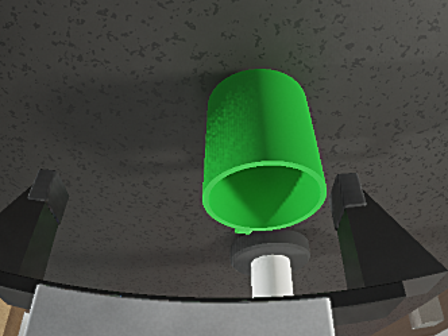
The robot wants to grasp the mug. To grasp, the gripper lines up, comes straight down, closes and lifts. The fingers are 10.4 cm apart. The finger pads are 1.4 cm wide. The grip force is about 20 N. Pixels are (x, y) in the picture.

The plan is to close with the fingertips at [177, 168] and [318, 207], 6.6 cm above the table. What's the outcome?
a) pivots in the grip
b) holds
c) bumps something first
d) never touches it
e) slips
b
